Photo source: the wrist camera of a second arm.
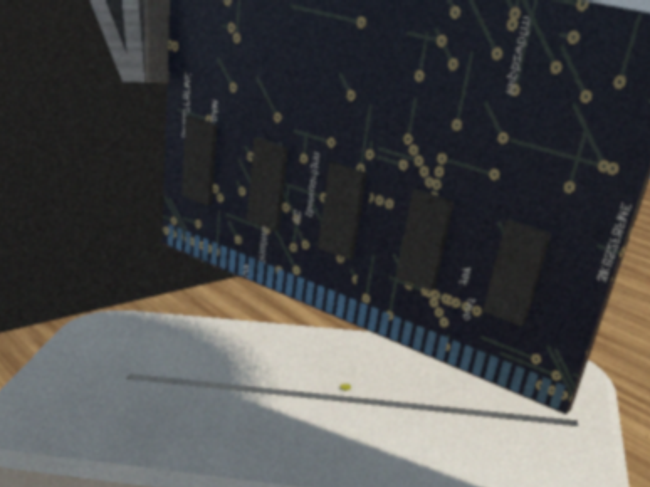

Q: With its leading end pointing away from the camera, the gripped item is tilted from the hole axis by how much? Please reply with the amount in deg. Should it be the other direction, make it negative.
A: 1

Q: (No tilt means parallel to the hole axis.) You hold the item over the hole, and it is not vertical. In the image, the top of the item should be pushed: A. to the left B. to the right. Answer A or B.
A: A

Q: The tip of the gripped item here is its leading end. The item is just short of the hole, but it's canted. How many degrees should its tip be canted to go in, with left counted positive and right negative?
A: -6°

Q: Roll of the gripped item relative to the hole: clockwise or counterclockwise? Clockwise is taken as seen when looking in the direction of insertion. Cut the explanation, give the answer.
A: clockwise

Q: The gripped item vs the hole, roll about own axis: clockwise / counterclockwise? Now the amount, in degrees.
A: 27° clockwise

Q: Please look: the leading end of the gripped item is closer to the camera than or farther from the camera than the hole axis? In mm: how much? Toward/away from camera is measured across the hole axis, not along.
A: 5.2 mm closer
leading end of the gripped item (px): (341, 317)
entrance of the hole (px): (341, 398)
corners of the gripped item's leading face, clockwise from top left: (169, 247), (175, 245), (559, 407), (554, 411)
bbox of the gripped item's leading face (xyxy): [169, 245, 559, 411]
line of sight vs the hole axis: 62°
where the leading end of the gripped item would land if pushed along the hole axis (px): (336, 413)
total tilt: 6°
